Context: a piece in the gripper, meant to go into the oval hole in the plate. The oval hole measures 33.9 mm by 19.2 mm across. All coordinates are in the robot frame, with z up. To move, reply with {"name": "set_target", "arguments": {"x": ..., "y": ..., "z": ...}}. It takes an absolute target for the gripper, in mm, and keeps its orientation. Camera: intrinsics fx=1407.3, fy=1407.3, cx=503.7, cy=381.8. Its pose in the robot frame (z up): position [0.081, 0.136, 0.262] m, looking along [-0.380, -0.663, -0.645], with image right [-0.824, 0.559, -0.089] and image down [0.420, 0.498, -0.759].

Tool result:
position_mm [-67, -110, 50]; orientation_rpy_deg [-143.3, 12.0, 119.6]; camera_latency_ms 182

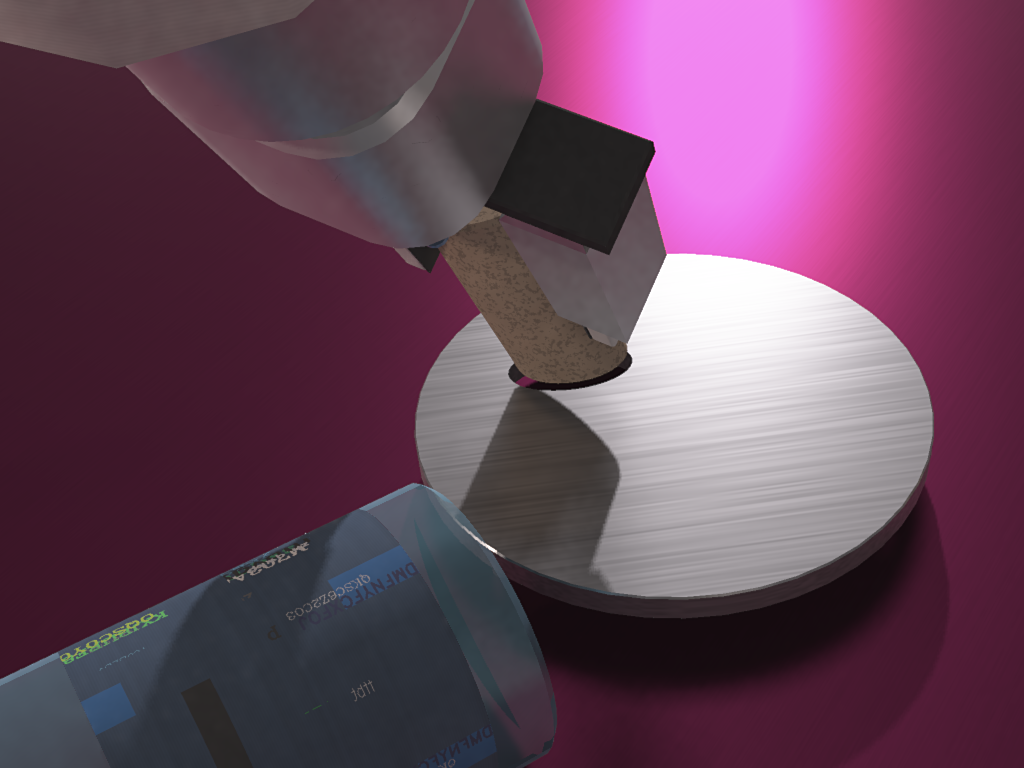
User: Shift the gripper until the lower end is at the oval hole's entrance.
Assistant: {"name": "set_target", "arguments": {"x": -70, "y": -116, "z": 42}}
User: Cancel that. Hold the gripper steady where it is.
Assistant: {"name": "set_target", "arguments": {"x": -67, "y": -110, "z": 50}}
